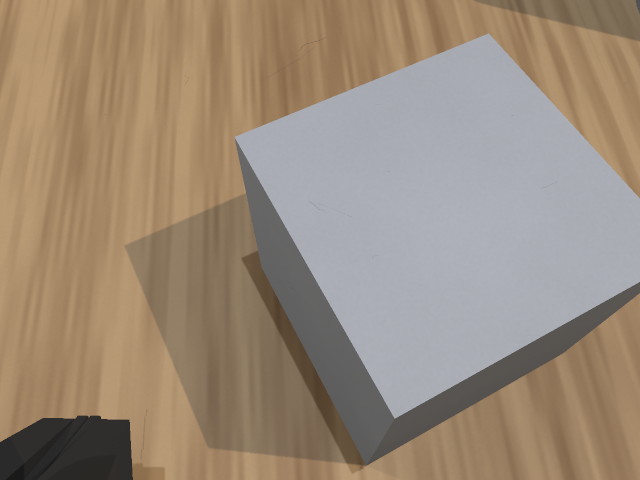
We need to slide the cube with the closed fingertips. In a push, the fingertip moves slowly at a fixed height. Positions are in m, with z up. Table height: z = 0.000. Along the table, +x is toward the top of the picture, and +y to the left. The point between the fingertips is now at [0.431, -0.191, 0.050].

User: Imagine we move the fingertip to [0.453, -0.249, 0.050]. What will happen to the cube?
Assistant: It slides, and turns counterclockwise by about 15° (seen from above).

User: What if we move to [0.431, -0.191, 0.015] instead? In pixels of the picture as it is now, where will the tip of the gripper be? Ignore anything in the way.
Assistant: [144, 476]

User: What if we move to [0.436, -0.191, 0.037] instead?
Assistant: [119, 441]

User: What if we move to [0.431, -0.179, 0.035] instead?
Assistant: [60, 466]
